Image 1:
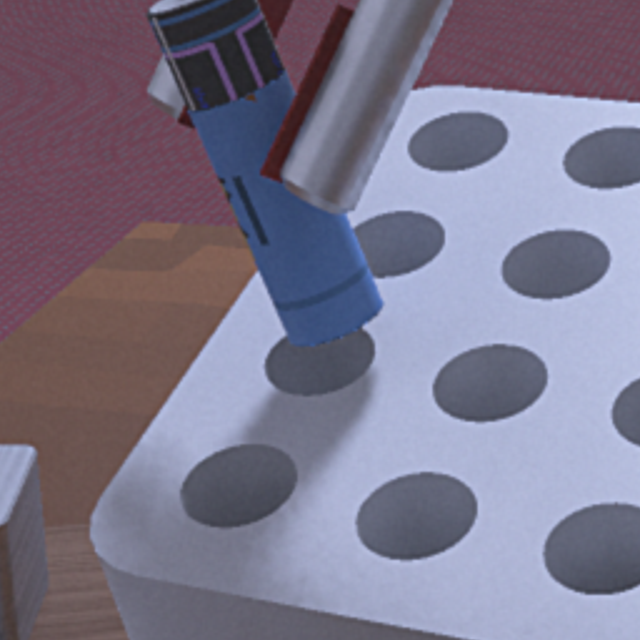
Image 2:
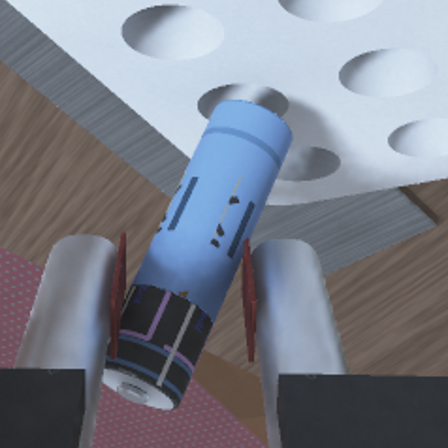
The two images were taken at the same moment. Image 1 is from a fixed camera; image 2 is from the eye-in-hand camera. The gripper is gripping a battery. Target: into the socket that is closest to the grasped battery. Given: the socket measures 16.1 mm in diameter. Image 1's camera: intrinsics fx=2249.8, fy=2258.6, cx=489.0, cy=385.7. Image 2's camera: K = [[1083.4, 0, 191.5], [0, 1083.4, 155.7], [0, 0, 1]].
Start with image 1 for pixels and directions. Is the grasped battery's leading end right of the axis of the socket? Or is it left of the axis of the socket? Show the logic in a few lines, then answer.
Tip at x=337, y=324, socket at x=319, y=357
Gap along the axis ≈ 5.1 mm
Pushed straight in, it lands at x=344, y=351
Its miss has a component of 25.5 px right
Scale that way ≈ 7.07 px/mm
Offset = 25.5 / 7.07 = 3.6 mm
=> Right
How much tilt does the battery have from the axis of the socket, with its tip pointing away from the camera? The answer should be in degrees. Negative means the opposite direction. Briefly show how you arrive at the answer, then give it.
If it were straight, the battery would be seen about 52° from end-on
It's seen about 72° from end-on
Its back end leans 72 - 52 = 20° farther from the camera, so its tip points closer to the camera
=> -20
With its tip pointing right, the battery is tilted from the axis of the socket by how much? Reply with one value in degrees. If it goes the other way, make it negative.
8
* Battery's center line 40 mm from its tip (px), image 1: x=224, y=61
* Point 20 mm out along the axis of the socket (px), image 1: x=289, y=246
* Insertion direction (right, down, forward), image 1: [0.15, 0.74, 0.65]
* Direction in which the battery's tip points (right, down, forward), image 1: [0.35, 0.87, 0.35]
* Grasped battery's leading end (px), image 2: x=254, y=123
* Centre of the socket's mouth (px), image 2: x=243, y=106
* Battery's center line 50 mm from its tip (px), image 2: x=134, y=389
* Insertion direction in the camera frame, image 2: [0.02, -0.90, 0.43]
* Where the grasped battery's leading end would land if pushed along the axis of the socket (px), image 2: x=253, y=97
